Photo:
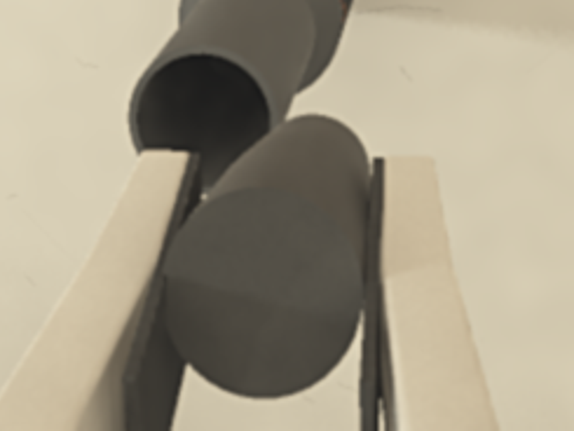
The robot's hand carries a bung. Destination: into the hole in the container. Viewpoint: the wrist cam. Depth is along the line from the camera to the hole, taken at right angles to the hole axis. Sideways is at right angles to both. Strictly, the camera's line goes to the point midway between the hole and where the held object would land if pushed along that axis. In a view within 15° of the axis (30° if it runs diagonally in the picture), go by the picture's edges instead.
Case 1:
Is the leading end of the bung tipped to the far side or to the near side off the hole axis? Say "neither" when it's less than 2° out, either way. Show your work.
If it were straight, the bung would be seen about 25° from end-on
It's seen about 17° from end-on
Its back end leans 25 - 17 = 8° to the near side, so its leading end points to the far side
Final answer: Far side
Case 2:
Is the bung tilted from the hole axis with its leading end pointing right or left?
Right
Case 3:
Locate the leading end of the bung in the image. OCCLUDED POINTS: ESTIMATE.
(313, 172)
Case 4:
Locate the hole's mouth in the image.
(203, 120)
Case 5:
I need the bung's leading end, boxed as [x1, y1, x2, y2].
[256, 114, 370, 231]
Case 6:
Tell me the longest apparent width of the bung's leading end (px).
118
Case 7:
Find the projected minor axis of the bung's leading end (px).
113
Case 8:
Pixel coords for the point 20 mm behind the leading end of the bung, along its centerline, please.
(294, 216)
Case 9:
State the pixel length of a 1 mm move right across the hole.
6.2
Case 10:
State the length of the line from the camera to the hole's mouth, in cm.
20.0 cm
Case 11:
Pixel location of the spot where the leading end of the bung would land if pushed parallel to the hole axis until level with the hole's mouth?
(322, 141)
